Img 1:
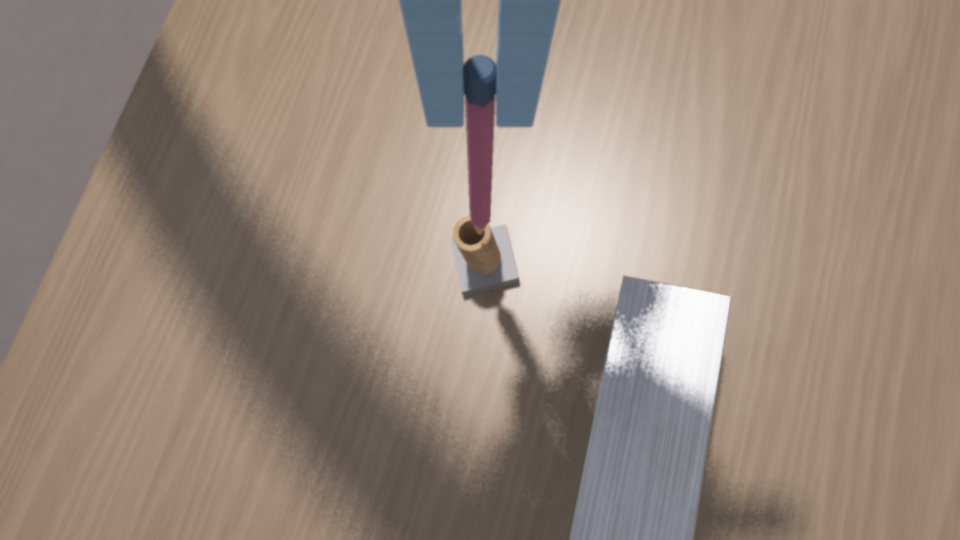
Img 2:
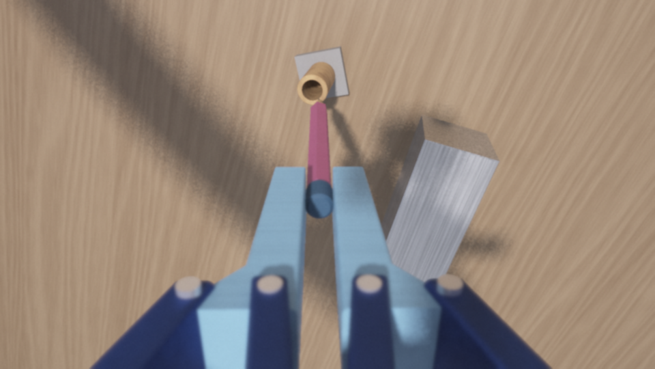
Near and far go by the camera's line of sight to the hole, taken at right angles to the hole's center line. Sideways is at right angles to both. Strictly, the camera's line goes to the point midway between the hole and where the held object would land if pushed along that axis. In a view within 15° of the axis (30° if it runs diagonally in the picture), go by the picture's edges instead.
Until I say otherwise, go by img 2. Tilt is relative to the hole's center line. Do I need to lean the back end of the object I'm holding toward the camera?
No.
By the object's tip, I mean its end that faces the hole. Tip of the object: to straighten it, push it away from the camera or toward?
Toward
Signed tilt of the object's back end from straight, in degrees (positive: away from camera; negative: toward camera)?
-5°
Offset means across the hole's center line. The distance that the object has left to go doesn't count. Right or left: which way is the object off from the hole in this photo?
It's off to the right.
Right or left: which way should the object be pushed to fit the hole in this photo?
It should be pushed to the left.
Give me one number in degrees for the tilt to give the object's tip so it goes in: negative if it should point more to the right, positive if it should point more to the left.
-8°
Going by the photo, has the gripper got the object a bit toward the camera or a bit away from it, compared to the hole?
A bit away from the camera, 0.6 mm.
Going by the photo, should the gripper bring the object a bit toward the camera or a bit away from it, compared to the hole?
A bit toward the camera, 0.6 mm.
